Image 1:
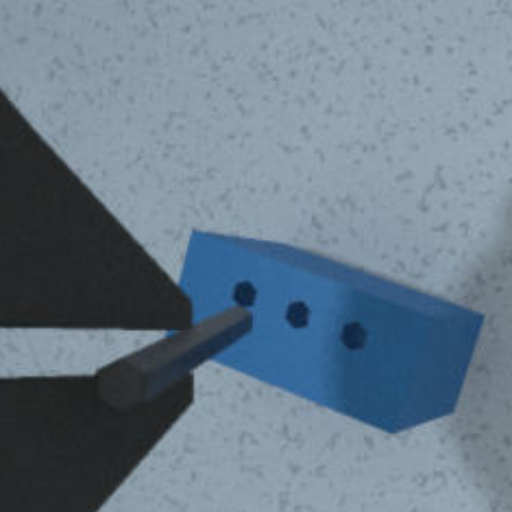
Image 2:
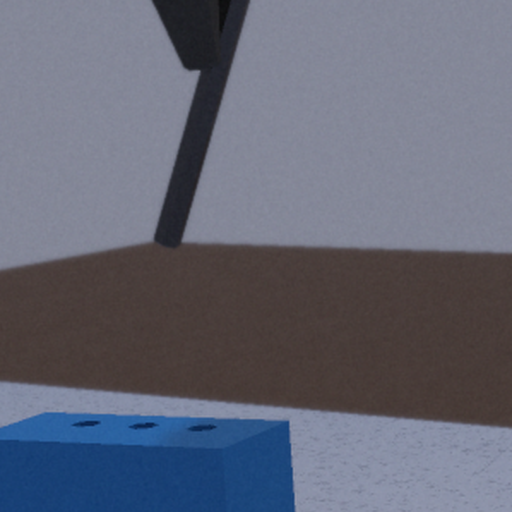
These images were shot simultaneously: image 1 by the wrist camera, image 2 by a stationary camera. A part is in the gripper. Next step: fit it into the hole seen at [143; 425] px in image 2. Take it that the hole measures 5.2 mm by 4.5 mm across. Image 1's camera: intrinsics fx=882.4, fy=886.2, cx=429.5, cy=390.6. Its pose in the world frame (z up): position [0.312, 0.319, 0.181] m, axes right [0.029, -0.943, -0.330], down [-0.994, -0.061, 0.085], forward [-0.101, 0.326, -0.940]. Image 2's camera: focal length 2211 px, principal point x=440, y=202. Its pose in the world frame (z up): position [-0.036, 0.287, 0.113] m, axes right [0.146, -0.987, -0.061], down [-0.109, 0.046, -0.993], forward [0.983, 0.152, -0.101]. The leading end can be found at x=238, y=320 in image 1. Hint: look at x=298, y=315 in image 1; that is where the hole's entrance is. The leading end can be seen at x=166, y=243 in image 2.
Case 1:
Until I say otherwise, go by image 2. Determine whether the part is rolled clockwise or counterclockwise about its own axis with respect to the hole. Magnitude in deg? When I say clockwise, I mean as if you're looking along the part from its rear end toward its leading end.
Counterclockwise, 14°
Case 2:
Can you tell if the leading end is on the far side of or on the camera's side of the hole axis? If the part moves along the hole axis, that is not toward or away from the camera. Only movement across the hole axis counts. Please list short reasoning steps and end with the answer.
Image 2: leading end at x=166, y=243, hole at x=143, y=425
Image 1: leading end at x=238, y=320, hole at x=298, y=315
Let g be the gap along the axis, d the offset away from image 2's camera, and s the offset to the right in image 2
s ≈ 5.9 mm
In image 2 it looks 28.8 mm out along the axis: 0.98 g + 0.19 d = 28.8
In image 1 it looks 0.7 mm across the axis (down is positive): -0.97 d - 0.24 s = 0.7
Solving: g = 29.8 mm, d = -2.2 mm
Answer: Camera's side
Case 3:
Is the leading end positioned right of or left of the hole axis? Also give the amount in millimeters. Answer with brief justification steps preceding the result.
Leading end at x=166, y=243, hole at x=143, y=425
Gap along the axis ≈ 29.8 mm
Pushed straight in, it lands at x=179, y=425
Its miss has a component of 36.3 px right
Scale that way ≈ 6.17 px/mm
Offset = 36.3 / 6.17 = 5.9 mm
Answer: Right, 5.9 mm
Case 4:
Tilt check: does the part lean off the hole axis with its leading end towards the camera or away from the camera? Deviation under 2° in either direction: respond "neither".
Away
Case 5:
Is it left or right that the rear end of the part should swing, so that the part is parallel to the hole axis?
Left
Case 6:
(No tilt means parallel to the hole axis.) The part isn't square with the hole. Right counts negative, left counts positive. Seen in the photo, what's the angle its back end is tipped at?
-19°
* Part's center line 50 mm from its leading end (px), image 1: x=131, y=380
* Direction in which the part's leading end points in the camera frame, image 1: [-0.03, -0.18, 0.98]
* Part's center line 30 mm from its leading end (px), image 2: x=216, y=68
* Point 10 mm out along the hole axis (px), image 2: x=138, y=365
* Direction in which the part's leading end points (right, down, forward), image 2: [-0.29, 0.93, 0.22]
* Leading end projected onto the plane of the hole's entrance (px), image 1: x=330, y=319
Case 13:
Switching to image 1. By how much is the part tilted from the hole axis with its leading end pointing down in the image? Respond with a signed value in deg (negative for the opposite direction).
-5
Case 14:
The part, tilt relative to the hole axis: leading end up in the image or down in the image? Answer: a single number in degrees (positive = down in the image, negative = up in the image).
-5
